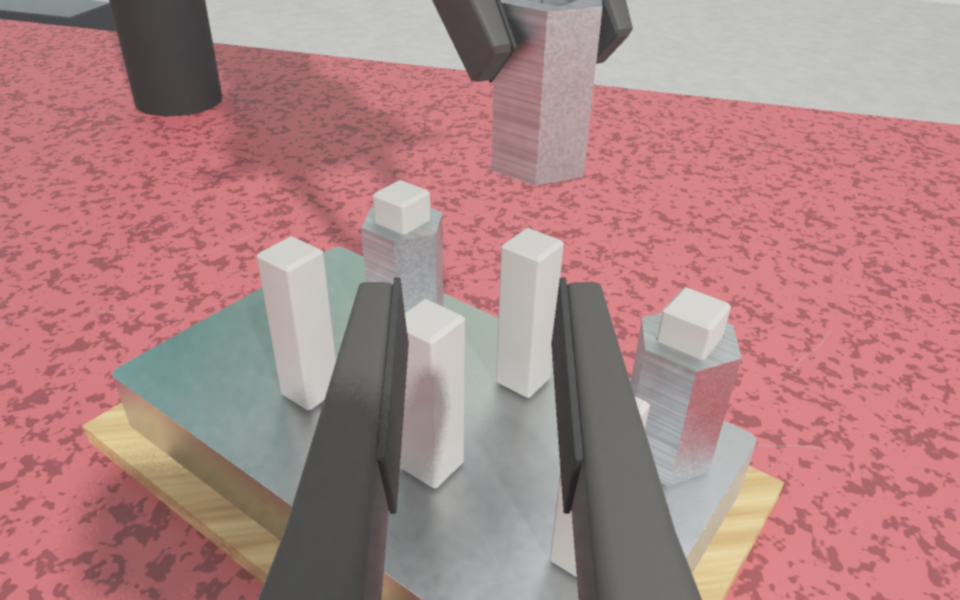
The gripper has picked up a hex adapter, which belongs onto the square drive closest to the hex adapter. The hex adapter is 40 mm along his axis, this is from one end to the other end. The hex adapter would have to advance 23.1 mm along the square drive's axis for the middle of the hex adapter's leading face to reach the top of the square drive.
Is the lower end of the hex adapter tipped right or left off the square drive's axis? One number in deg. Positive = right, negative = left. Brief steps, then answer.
Lower end at [538, 163]
30 mm back along its center line: [546, 43]
If it were straight, that would be at [546, 43]
The difference has a component of 0.0 px left
At about 4.34 px/mm, that's 0.0 / 4.34 = 0.0 mm
Its upper end leans asin(0.0 / 30) = 0° that way
Final answer: 0
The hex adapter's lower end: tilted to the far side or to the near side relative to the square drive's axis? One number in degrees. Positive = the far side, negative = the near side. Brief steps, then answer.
Lower end at [538, 163]
30 mm back along its center line: [546, 43]
If it were straight, that would be at [546, 43]
The difference has a component of 0.1 px to the near side
At about 1.27 px/mm, that's 0.1 / 1.27 = 0.1 mm
Its upper end leans asin(0.1 / 30) = 0° that way
Final answer: 0
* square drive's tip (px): [532, 241]
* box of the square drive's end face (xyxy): [505, 227, 560, 256]
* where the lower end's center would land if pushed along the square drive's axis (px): [532, 241]
